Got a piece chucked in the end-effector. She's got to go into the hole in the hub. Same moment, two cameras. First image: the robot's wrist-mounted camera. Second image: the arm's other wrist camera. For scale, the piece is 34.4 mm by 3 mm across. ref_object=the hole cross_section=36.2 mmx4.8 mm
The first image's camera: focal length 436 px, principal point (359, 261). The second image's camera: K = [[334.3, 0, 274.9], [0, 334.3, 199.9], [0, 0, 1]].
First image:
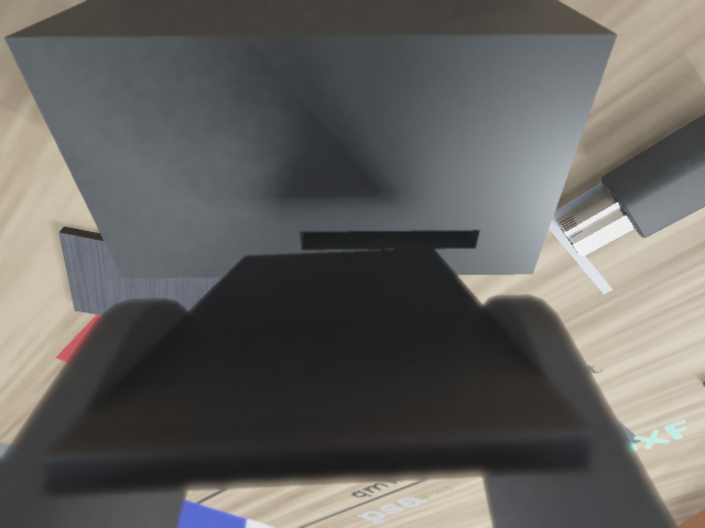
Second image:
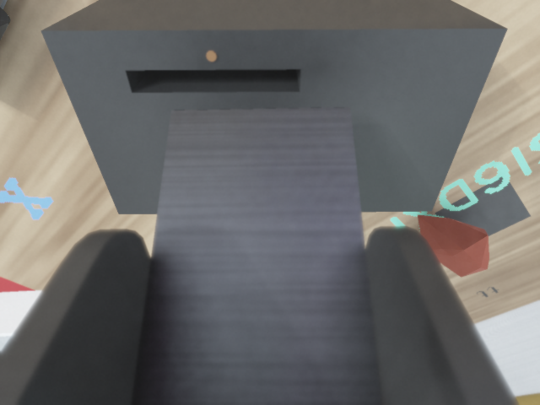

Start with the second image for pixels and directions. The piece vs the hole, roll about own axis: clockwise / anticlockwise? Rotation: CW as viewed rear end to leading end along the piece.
Anticlockwise

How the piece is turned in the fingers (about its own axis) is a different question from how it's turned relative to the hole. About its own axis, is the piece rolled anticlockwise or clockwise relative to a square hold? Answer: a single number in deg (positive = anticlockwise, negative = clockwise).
2

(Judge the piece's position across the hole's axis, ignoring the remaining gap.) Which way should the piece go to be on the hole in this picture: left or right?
left

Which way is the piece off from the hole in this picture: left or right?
right

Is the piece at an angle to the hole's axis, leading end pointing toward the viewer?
Yes
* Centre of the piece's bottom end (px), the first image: (339, 259)
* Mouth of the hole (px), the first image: (389, 240)
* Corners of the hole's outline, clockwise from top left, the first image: (299, 231), (480, 230), (475, 248), (301, 250)
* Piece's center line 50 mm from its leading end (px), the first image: (323, 422)
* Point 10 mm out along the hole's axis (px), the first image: (392, 273)
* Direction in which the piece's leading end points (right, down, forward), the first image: [-0.02, -0.24, 0.97]
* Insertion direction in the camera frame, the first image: [-0.01, -0.66, 0.75]
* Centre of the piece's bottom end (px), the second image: (260, 112)
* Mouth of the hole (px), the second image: (214, 81)
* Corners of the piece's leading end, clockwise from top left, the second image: (171, 109), (350, 106), (347, 115), (176, 118)
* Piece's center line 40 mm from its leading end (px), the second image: (257, 331)
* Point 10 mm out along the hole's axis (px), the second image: (208, 101)
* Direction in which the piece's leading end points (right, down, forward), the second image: [0.00, -0.93, 0.38]
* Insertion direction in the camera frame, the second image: [-0.01, -0.66, 0.75]
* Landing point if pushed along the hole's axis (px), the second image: (261, 93)
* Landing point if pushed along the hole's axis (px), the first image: (340, 229)

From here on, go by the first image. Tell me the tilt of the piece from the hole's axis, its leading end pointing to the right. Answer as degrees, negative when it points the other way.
-2

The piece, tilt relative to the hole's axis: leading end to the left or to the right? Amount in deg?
Left, 2 deg
